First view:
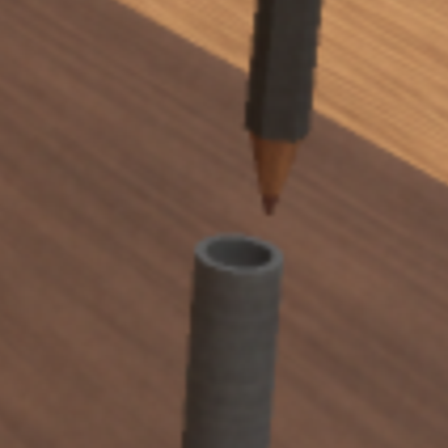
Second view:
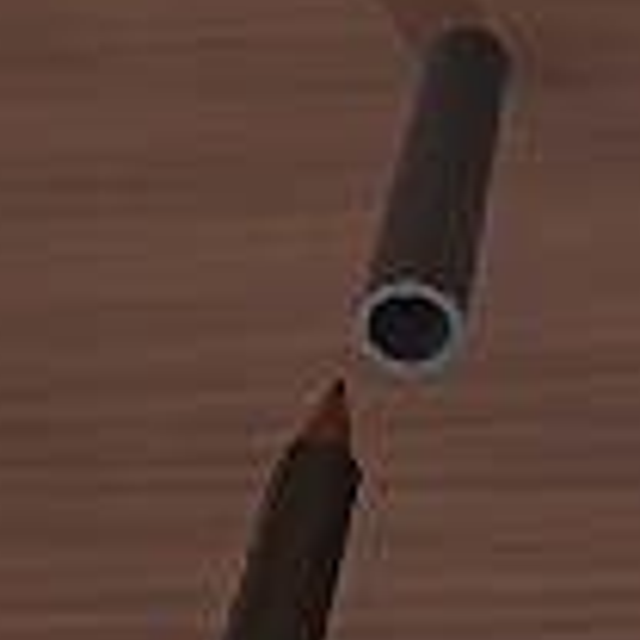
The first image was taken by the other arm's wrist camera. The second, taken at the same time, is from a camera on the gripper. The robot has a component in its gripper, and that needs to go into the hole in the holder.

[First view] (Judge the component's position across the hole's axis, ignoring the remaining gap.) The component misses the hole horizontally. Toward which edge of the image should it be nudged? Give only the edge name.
left
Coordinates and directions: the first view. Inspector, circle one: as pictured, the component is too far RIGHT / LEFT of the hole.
Right
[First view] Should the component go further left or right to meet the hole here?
left
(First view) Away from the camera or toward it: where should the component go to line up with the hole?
Away from it
